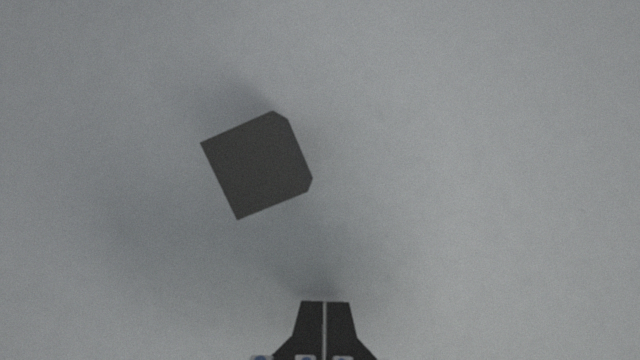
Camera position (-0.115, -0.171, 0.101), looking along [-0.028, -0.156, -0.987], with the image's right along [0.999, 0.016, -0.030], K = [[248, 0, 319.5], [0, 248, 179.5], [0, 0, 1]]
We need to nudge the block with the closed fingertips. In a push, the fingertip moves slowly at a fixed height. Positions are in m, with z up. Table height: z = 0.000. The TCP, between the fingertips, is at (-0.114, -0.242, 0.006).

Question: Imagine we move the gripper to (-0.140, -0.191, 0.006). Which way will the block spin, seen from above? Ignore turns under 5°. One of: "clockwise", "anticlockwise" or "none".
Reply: clockwise
